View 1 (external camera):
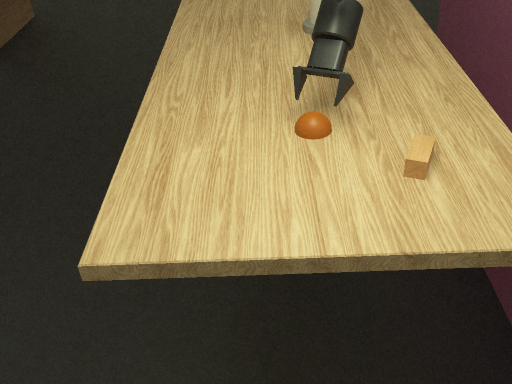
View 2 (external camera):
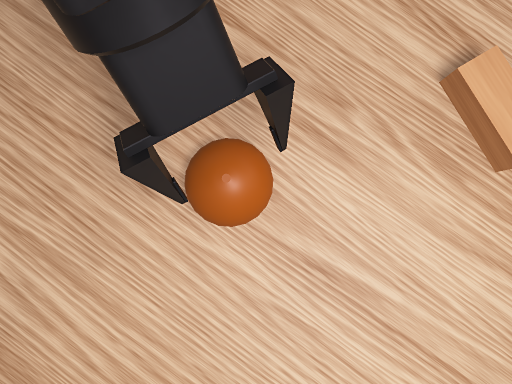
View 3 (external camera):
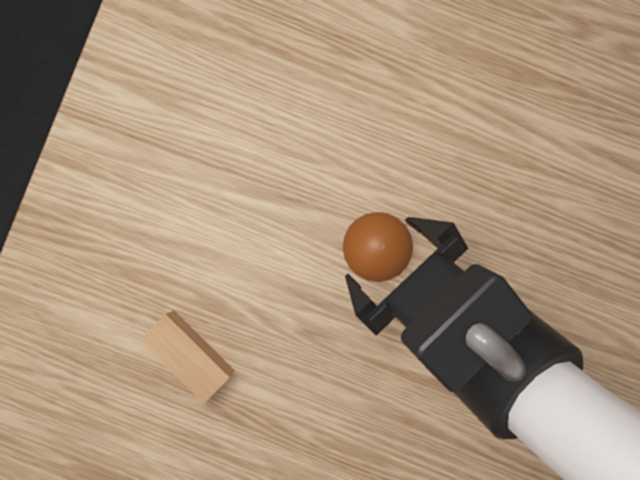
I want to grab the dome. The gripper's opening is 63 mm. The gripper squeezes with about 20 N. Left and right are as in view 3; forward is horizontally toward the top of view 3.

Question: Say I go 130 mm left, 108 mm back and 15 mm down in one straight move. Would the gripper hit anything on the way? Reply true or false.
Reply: false
